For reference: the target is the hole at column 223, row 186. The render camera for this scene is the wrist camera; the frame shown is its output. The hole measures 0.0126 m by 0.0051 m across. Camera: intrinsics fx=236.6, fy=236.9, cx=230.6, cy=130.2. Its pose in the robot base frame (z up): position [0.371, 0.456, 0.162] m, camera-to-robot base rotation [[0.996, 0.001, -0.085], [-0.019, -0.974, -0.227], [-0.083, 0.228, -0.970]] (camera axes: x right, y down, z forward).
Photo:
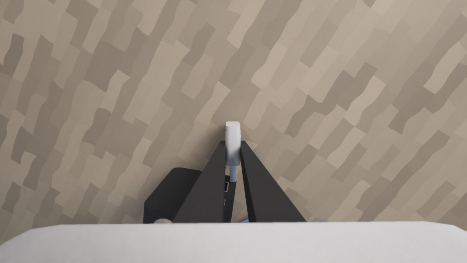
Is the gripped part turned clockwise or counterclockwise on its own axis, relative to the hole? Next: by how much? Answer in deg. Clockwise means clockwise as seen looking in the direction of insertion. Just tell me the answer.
counterclockwise, 5 deg
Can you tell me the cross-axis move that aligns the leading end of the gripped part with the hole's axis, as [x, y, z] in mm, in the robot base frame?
[-5.2, 0.9, 7.8]
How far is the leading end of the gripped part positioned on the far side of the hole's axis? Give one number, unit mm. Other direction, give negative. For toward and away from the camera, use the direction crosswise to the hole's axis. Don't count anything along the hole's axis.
7.7
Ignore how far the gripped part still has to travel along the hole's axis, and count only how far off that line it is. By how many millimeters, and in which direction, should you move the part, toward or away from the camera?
7.7 mm toward the camera
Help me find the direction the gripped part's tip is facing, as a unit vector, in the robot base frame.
[-0.02, -1.00, 0.00]
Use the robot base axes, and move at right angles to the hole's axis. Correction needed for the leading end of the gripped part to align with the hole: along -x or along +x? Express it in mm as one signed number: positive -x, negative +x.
5.2
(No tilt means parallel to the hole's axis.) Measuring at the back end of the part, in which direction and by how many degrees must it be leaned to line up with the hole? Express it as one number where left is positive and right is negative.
-8°
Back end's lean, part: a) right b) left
b
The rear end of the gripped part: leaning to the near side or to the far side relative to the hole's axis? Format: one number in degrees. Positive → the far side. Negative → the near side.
0
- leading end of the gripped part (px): (232, 178)
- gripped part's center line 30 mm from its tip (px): (232, 135)
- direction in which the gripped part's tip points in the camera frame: [0.00, 0.97, 0.22]
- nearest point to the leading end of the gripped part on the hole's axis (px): (224, 181)
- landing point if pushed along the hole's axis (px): (232, 182)
